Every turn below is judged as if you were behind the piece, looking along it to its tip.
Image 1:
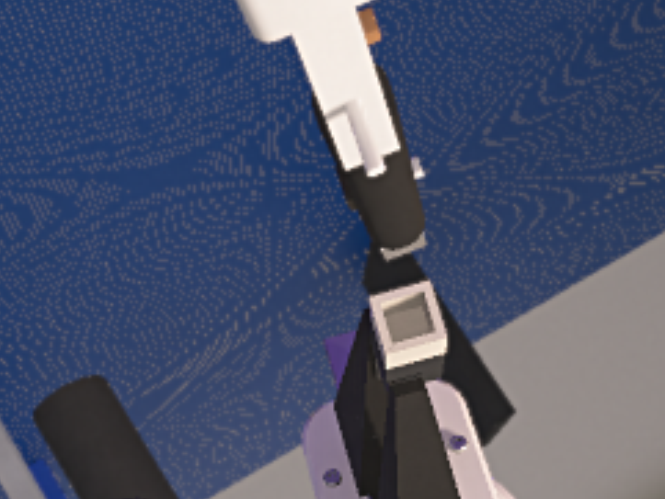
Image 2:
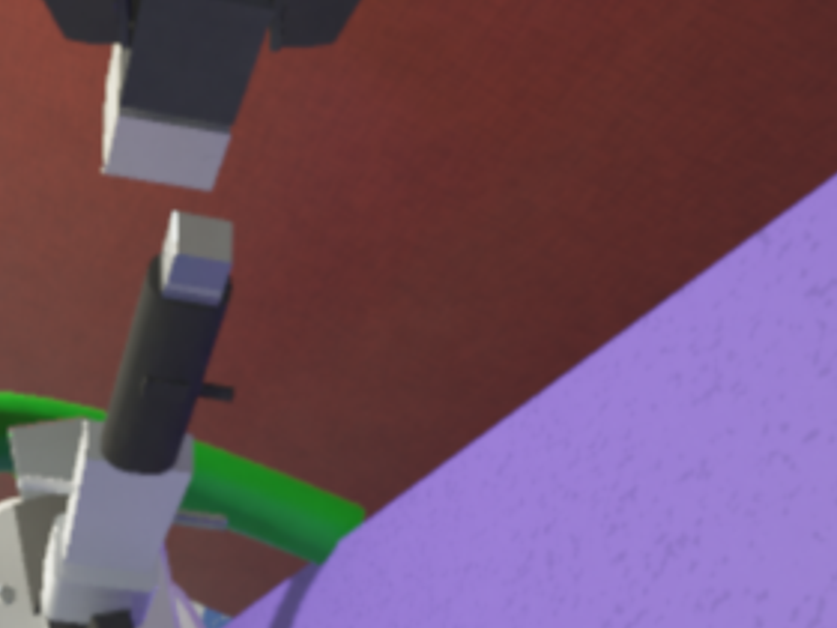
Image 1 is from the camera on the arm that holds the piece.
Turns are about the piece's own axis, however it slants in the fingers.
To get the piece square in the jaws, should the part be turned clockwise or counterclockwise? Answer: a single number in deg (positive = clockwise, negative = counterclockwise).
16.0
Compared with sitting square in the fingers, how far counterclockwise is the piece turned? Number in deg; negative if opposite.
16.0
